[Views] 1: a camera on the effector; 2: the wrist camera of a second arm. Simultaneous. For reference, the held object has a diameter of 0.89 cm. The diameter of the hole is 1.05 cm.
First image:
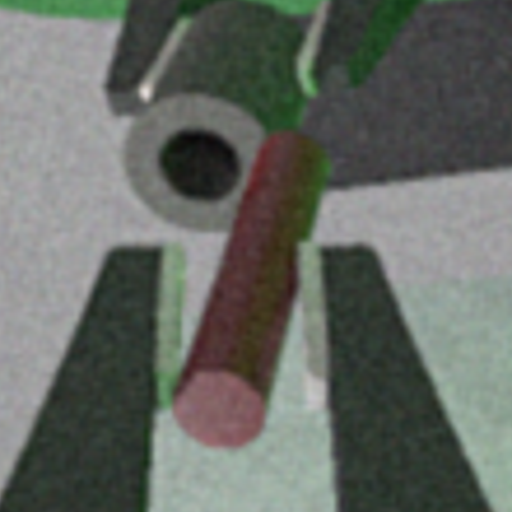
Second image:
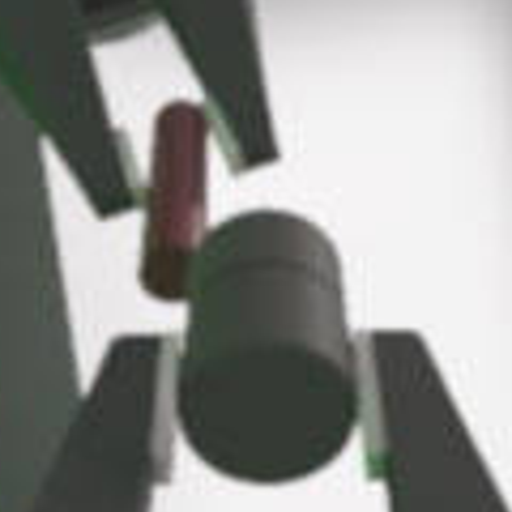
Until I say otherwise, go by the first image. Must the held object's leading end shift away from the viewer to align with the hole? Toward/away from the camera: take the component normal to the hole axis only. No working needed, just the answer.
yes
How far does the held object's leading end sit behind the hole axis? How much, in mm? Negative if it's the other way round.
-6
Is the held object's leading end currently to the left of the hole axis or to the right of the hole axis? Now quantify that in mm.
10 mm right
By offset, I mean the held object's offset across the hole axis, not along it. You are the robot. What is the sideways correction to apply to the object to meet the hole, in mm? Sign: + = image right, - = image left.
-10 mm
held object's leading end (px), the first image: (292, 164)
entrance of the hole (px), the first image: (199, 165)
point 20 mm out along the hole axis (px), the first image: (156, 259)
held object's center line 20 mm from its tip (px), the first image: (263, 260)
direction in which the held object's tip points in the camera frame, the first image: [0.18, -0.41, 0.89]
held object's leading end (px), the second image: (172, 274)
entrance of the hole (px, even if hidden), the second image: (266, 275)
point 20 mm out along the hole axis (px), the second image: (264, 198)
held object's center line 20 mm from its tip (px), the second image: (176, 198)
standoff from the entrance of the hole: 1 mm
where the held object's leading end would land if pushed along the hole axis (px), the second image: (171, 279)
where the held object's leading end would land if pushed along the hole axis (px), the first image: (294, 158)
